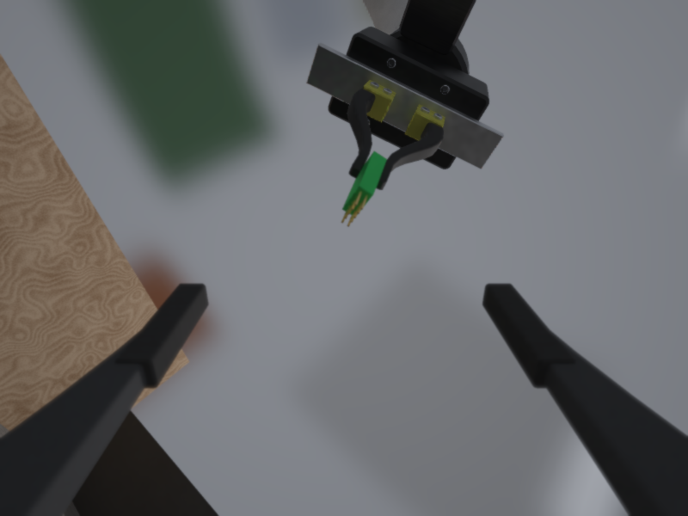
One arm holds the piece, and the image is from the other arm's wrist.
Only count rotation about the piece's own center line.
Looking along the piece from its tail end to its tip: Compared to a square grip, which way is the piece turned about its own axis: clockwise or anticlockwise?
anticlockwise

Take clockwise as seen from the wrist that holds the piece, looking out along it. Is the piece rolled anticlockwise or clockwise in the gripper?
anticlockwise

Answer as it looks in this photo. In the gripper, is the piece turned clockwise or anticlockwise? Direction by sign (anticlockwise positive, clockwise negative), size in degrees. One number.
-9
